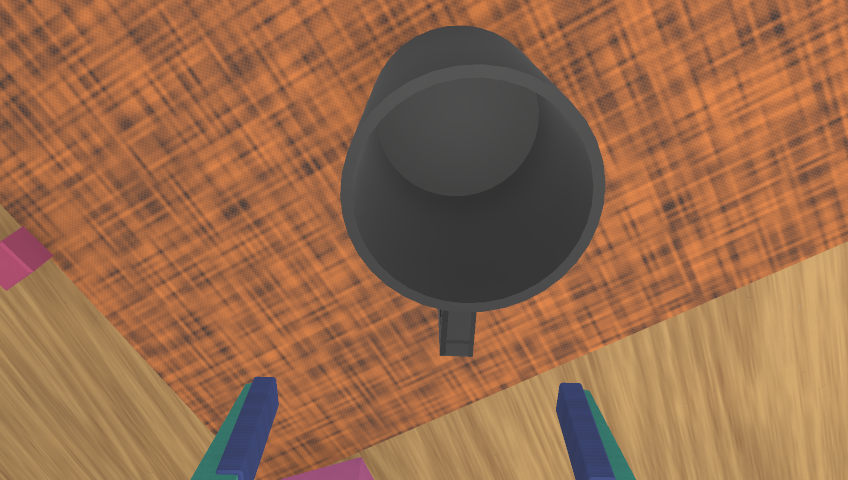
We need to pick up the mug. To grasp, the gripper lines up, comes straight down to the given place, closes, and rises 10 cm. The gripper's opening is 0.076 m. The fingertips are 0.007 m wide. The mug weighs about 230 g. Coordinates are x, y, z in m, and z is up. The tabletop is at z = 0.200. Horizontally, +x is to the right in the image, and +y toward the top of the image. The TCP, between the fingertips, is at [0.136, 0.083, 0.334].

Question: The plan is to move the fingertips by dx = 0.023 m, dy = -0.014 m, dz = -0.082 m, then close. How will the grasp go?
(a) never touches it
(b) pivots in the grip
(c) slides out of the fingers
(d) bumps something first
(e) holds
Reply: e

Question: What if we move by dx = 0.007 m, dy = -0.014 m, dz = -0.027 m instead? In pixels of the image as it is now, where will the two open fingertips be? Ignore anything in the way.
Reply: [323, 371] and [559, 376]

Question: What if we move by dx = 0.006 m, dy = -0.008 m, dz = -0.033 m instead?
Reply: [321, 343] and [553, 348]
